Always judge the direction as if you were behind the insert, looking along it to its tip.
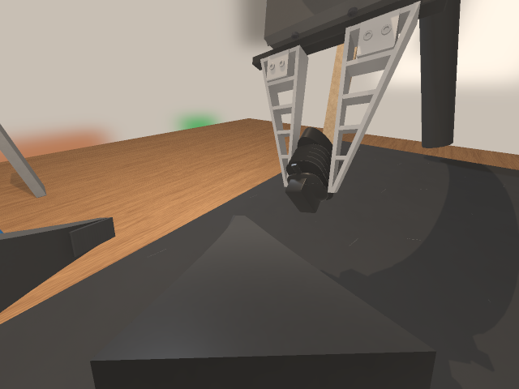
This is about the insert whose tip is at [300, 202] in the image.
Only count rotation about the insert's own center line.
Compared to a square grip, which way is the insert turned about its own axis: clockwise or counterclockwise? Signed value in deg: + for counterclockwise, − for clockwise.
-13
